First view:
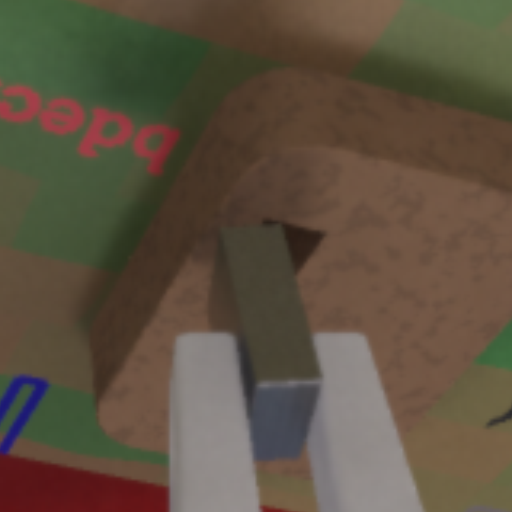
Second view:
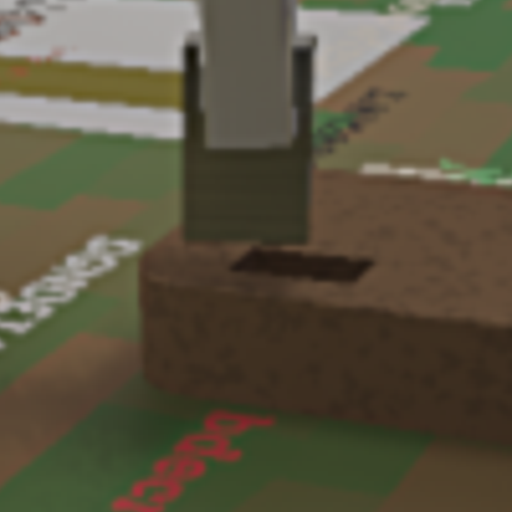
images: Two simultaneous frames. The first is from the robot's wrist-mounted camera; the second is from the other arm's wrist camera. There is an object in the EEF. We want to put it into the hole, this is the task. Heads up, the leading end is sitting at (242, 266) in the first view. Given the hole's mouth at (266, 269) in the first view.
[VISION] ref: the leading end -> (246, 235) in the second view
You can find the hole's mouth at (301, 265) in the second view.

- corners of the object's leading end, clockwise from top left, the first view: (219, 225), (281, 222), (262, 304), (205, 307)
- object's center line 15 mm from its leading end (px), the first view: (267, 370)
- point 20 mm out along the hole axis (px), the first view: (292, 399)
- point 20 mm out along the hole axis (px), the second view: (300, 94)
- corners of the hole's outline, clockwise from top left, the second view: (226, 269), (253, 246), (377, 260), (353, 285)
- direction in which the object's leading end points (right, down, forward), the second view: [0.02, 0.92, 0.40]
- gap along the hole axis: 5.2 mm
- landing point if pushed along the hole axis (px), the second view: (247, 279)
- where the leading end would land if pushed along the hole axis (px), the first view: (236, 234)

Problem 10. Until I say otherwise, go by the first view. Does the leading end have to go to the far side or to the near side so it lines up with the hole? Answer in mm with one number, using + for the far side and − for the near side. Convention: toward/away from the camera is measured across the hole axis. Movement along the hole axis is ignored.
6.9

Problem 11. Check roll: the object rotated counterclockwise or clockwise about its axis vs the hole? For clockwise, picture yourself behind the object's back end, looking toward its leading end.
counterclockwise

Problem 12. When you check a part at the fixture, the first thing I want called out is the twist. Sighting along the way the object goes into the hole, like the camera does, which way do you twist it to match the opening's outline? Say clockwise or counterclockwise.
clockwise

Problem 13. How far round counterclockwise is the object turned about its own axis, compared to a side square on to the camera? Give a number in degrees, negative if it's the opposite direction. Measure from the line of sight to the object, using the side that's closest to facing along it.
-16.3

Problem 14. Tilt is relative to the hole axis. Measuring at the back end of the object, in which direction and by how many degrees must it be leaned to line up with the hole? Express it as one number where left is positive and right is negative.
+2.2°

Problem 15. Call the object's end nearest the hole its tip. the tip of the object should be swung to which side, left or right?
right

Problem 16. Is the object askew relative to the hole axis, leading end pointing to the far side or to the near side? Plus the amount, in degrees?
2.6 degrees to the near side

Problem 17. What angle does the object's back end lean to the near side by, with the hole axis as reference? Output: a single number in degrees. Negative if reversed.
-2.6

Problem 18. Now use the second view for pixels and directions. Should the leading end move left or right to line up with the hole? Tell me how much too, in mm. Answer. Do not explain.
6.2 mm right

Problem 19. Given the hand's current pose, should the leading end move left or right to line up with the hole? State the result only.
right
